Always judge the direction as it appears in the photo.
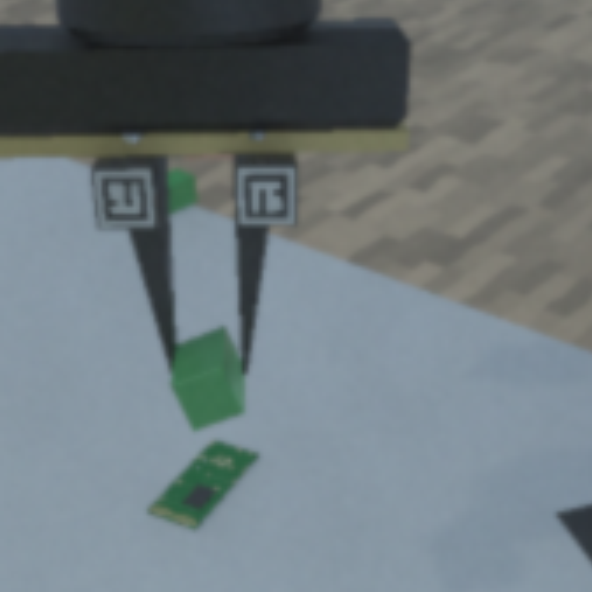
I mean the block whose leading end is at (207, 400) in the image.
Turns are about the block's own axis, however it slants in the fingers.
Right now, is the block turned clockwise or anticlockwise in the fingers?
Anticlockwise
